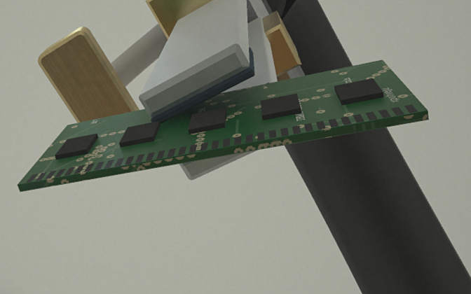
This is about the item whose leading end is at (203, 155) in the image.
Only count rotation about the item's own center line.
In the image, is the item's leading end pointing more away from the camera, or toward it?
Toward

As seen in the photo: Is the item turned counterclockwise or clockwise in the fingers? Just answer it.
Clockwise
